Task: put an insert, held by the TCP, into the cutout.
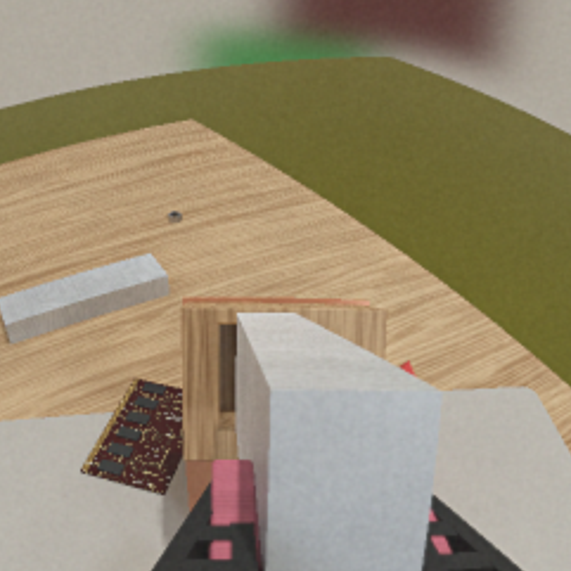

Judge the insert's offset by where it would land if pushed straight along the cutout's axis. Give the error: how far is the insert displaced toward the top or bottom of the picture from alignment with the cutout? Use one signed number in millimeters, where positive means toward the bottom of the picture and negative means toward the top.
-7.0 mm
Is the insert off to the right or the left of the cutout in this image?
The right
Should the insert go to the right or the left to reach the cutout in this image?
The left
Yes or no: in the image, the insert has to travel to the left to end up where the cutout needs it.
Yes
